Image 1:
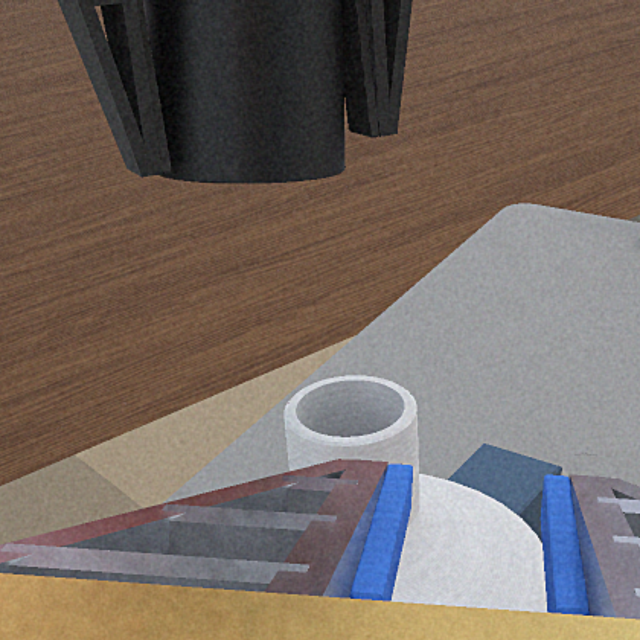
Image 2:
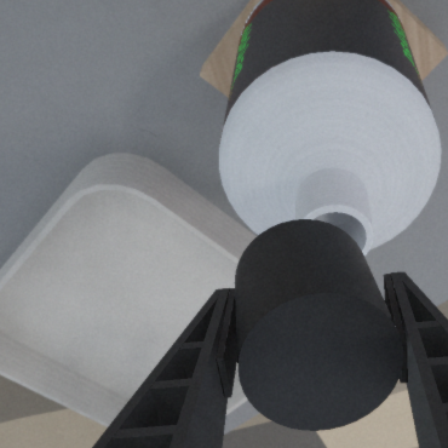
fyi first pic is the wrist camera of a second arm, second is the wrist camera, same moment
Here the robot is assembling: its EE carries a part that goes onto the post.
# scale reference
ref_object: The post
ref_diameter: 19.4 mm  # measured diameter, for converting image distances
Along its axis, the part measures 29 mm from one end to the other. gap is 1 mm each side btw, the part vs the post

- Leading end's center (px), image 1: (250, 170)
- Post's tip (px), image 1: (350, 407)
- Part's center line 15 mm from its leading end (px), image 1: (245, 57)
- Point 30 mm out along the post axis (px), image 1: (337, 215)
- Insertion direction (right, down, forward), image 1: [0.01, 0.84, 0.54]
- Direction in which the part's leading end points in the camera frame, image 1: [-0.01, 0.94, 0.33]
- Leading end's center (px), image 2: (301, 281)
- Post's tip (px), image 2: (334, 239)
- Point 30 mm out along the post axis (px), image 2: (340, 322)
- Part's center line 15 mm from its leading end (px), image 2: (310, 320)
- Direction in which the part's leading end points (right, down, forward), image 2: [-0.11, -0.50, 0.86]
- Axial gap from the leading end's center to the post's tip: 33 mm
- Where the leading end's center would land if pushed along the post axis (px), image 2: (301, 191)
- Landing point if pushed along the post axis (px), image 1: (272, 375)

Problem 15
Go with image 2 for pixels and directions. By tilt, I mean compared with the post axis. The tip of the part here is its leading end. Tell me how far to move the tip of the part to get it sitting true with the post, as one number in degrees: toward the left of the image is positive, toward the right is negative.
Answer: -6.6°

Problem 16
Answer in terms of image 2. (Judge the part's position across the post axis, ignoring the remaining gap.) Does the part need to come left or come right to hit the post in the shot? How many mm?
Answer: Right, 7 mm

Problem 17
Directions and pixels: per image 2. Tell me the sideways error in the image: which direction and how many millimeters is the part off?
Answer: Left, 7 mm

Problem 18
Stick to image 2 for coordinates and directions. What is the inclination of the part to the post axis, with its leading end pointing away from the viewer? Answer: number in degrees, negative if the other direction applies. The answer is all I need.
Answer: 12.0

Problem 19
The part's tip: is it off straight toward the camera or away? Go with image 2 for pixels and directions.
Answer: Away, by 12.0°.

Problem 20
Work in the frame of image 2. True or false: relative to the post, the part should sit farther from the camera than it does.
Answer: True

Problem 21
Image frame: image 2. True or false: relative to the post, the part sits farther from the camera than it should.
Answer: False

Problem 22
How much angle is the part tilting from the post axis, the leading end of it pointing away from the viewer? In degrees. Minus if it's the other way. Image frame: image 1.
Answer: -13.3

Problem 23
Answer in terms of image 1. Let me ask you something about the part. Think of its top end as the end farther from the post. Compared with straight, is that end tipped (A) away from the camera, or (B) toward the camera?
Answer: A

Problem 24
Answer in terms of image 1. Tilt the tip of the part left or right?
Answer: Right
